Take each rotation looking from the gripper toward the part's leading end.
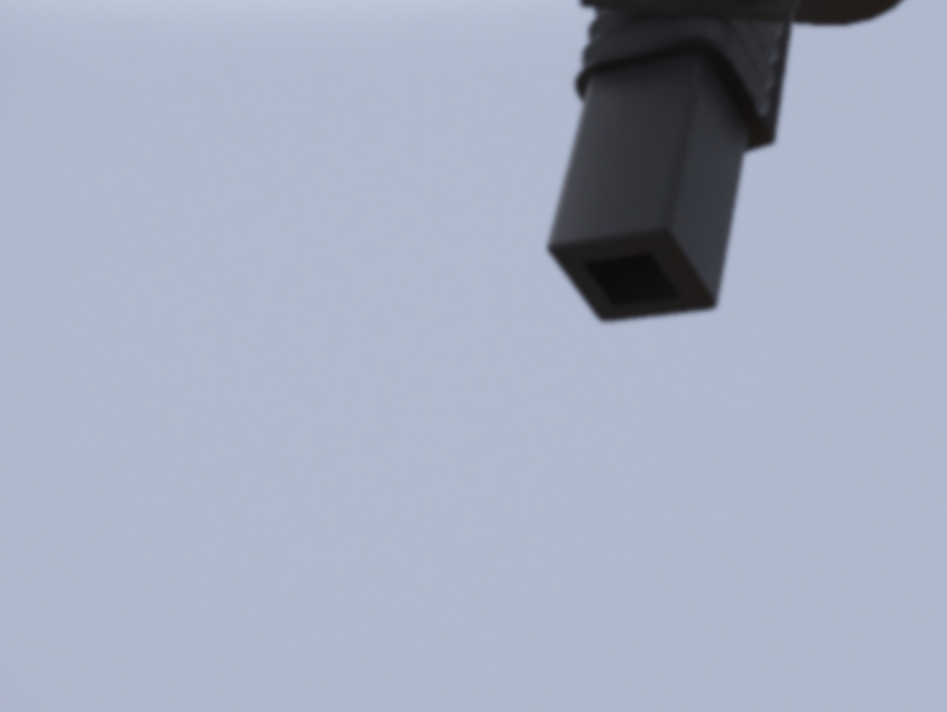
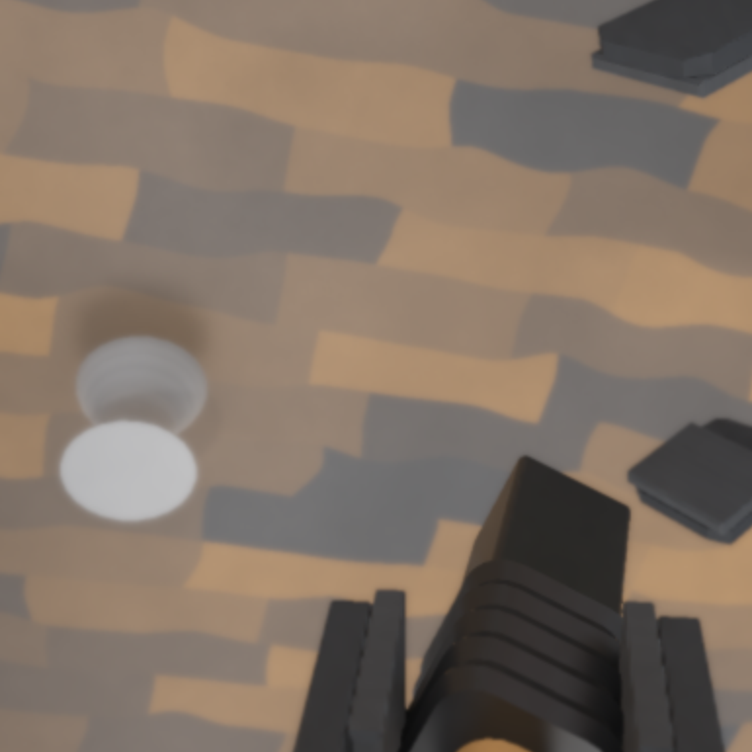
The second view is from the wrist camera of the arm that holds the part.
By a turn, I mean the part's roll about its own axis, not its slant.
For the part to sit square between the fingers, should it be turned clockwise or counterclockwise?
counterclockwise
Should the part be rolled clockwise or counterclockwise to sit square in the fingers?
counterclockwise
